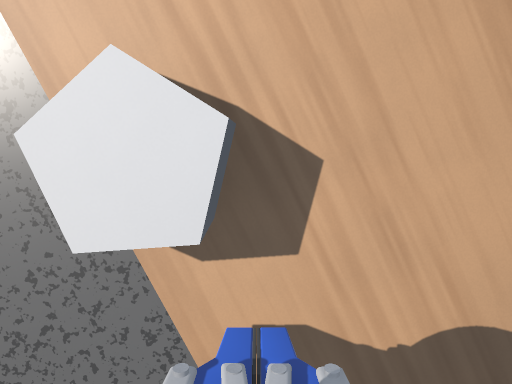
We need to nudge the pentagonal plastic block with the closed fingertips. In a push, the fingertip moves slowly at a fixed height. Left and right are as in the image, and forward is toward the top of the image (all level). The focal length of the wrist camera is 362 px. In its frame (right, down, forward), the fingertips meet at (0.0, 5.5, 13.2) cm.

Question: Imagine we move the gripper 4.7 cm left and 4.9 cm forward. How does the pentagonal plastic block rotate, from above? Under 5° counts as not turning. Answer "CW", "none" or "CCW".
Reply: CW
